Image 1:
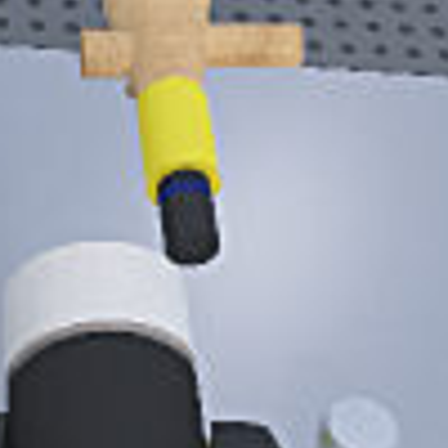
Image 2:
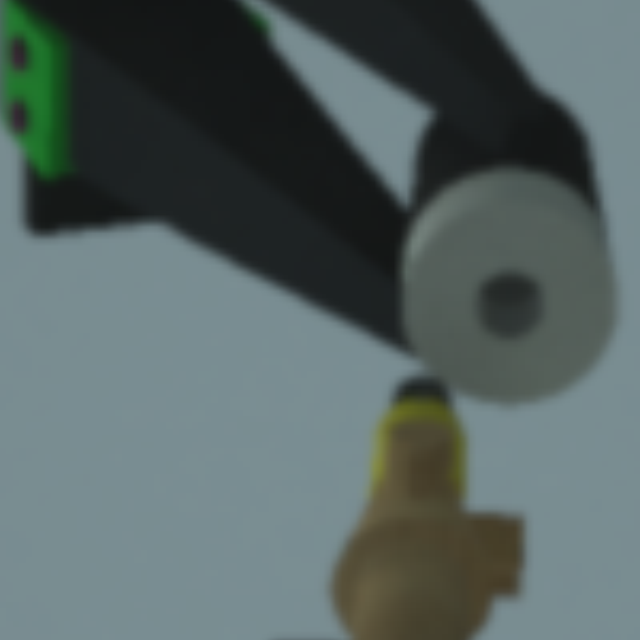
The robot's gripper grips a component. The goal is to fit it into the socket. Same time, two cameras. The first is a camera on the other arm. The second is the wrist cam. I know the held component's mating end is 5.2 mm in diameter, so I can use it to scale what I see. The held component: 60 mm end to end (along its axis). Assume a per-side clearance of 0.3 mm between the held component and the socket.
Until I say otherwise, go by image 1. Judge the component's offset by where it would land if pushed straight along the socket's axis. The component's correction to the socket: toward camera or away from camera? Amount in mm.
Away from camera, 5 mm.
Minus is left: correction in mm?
-10 mm
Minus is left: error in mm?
10 mm
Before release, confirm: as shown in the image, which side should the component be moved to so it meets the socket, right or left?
Left
